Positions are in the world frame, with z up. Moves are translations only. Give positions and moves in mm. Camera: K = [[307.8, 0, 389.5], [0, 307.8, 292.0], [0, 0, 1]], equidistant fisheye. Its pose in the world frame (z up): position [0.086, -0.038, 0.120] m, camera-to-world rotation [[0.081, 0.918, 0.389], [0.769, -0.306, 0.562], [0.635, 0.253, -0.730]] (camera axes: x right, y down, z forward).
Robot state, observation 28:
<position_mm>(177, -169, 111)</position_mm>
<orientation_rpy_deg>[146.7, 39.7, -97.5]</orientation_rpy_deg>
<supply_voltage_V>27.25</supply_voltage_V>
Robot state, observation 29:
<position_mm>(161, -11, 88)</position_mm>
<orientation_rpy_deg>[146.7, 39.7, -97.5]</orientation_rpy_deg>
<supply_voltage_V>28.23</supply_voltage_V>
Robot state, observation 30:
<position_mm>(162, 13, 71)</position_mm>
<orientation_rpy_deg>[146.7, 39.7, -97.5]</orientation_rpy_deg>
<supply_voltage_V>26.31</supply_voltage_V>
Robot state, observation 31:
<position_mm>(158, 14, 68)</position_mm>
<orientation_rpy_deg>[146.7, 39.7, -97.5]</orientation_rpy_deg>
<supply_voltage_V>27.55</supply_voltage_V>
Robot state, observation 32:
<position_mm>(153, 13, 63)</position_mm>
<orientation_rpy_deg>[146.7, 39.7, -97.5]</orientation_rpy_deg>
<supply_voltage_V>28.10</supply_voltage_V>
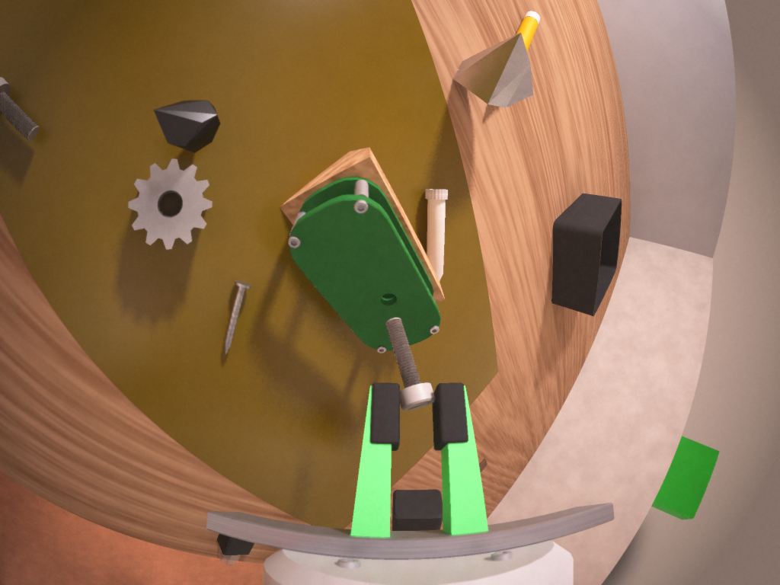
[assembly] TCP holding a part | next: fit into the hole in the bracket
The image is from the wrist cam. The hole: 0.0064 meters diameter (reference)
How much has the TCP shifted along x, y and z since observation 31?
(-5, -1, -5)
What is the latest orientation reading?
[146.7, 39.7, -97.5]
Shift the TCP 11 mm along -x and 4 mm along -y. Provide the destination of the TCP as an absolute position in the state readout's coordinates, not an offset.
(142, 9, 63)
